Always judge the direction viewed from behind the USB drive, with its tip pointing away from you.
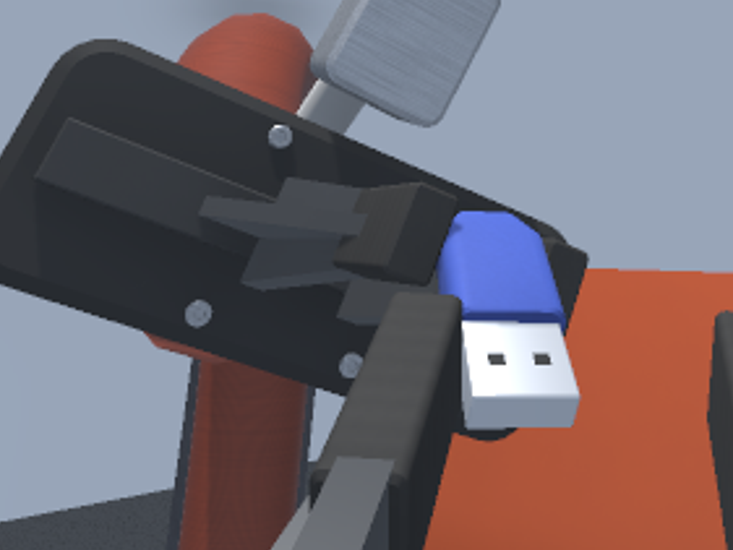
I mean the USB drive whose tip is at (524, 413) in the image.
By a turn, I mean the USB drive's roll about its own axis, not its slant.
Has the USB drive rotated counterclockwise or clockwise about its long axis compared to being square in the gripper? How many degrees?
21.2° clockwise

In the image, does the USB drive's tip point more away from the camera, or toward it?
toward
